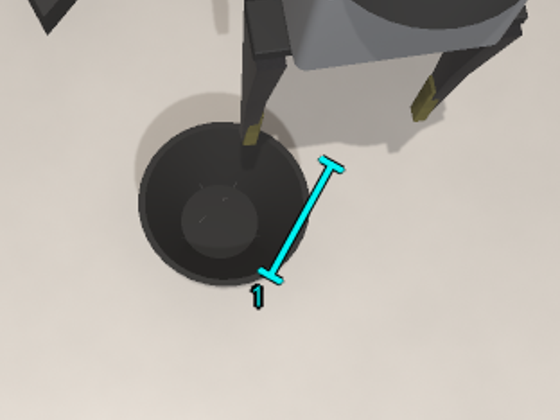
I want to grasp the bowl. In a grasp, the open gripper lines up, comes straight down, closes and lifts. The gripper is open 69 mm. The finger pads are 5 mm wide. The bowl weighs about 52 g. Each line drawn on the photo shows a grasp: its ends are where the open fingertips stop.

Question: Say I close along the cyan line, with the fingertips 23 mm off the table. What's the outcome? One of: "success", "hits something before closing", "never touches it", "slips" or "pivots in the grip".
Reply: hits something before closing
